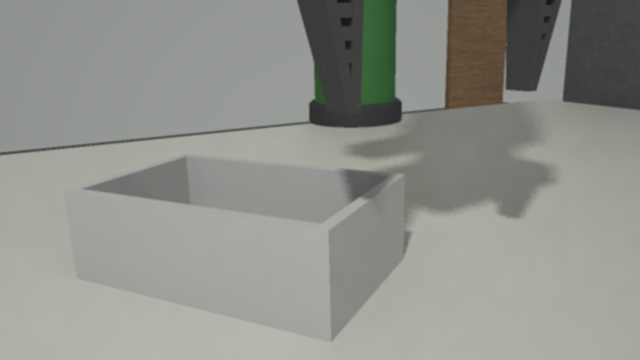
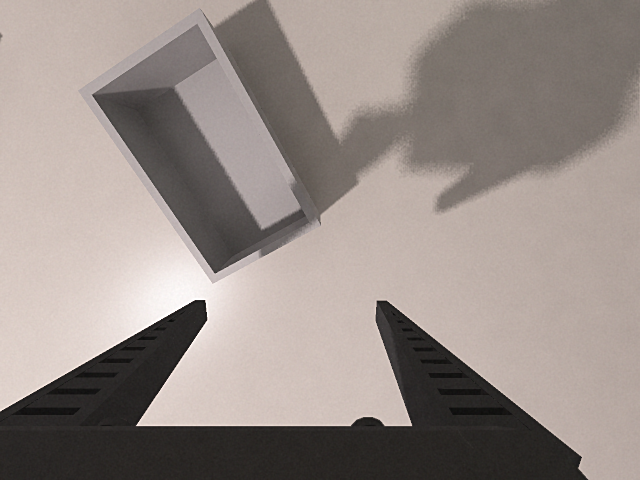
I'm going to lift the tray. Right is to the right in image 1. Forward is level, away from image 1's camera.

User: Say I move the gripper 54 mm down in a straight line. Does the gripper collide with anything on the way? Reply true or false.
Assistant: true
